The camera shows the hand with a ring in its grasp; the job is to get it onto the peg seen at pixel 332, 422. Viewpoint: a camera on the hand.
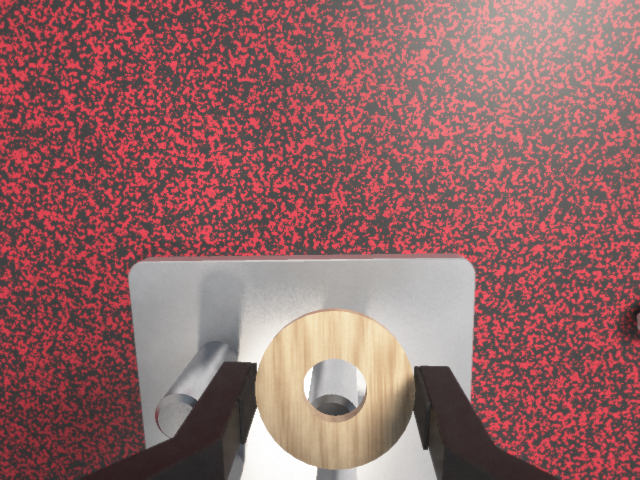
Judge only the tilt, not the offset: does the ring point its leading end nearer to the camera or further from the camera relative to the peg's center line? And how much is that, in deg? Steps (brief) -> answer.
Leading end at [334, 384]
10 mm back along its center line: [334, 399]
If it were straight, that would be at [334, 406]
The difference has a component of 6.1 px nearer to the camera
At about 3.94 px/mm, that's 6.1 / 3.94 = 1.5 mm
Its tail end leans asin(1.5 / 10) = 9° that way, so its leading end points further from the camera
So: further, 9 degrees
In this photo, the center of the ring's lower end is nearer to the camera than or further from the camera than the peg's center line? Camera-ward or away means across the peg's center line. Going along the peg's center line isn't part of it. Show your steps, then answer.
Leading end at [334, 384], peg at [332, 422]
Gap along the axis ≈ 7.6 mm
Pushed straight on, it lands at [335, 371]
Its miss has a component of 51.3 px nearer to the camera
Scale that way ≈ 3.35 px/mm
Offset = 51.3 / 3.35 = 15.3 mm
So: nearer
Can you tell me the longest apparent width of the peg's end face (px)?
43 px
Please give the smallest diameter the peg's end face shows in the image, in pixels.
39 px
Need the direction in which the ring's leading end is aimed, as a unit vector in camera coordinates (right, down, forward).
[0.05, -0.02, 1.00]
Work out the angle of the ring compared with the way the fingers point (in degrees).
11 degrees
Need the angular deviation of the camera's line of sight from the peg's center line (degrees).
32 degrees
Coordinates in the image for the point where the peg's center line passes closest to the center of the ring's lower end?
[331, 439]
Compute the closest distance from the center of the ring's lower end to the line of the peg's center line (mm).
15.3 mm
